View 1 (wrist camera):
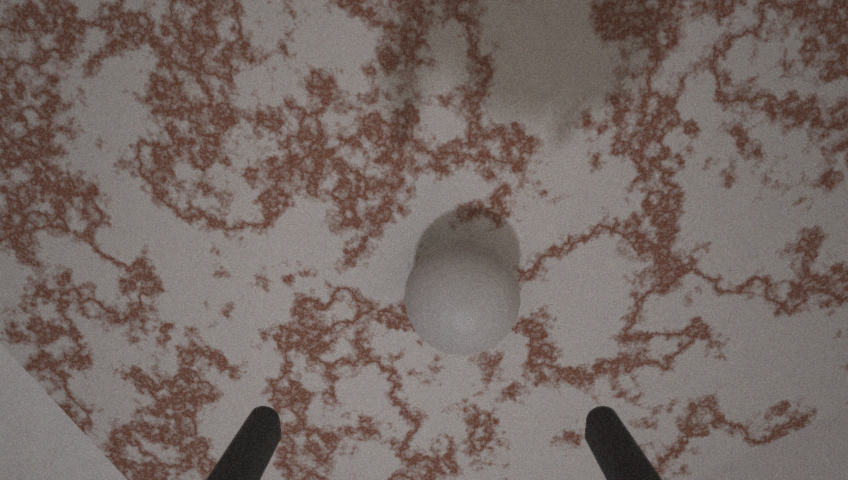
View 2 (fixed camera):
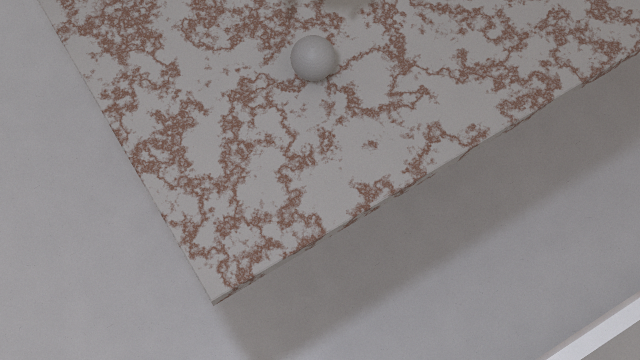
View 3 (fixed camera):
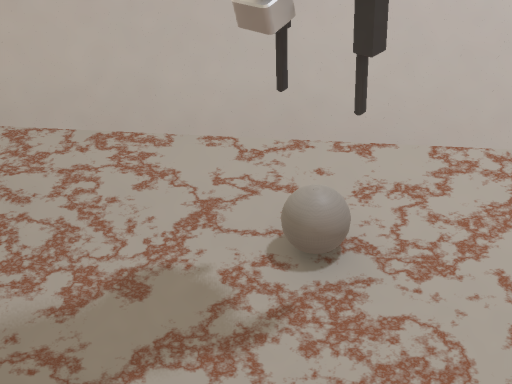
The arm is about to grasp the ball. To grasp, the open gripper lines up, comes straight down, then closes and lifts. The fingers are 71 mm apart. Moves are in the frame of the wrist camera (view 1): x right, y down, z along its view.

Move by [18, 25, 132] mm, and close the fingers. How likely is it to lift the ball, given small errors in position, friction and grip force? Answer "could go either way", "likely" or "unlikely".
unlikely
